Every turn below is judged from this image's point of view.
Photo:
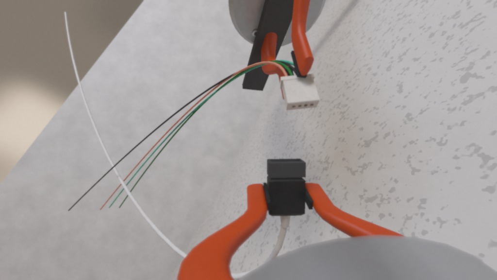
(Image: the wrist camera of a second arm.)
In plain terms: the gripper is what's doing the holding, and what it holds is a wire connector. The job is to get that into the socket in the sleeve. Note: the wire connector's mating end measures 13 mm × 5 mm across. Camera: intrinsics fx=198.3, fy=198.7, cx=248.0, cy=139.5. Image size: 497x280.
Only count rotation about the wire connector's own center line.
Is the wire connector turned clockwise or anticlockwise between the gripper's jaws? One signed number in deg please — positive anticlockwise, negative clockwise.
16.4
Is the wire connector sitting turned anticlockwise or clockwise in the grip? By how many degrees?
Anticlockwise, 16.4°
